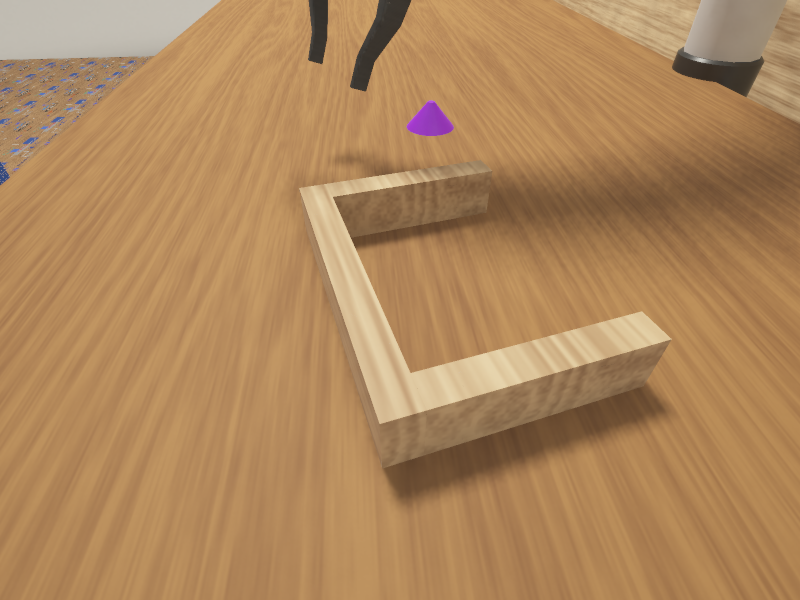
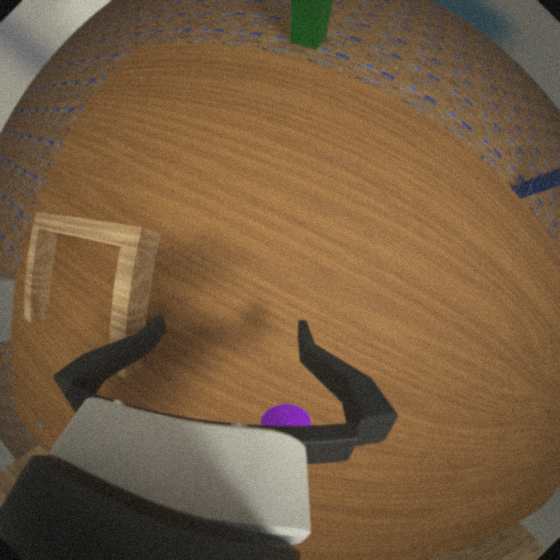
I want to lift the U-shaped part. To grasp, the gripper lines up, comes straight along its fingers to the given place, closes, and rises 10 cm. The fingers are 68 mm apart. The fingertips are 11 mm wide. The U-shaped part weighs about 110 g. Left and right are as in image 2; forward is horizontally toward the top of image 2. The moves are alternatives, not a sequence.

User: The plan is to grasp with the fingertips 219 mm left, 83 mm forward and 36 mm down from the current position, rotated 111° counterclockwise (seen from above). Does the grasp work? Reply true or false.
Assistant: false

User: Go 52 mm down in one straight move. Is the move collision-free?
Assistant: Yes.

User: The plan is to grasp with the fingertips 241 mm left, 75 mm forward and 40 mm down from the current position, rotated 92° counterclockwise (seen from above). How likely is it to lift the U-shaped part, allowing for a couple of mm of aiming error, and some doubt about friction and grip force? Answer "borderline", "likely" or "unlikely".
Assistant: unlikely

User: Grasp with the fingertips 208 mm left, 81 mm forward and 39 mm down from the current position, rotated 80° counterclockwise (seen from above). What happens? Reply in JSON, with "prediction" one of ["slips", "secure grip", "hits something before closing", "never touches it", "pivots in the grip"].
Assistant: {"prediction": "secure grip"}

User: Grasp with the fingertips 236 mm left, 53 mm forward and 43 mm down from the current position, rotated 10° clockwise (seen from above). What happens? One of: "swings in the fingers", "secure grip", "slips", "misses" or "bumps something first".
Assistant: secure grip

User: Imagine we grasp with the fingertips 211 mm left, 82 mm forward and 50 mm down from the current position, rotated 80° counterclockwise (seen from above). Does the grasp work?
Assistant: Yes.
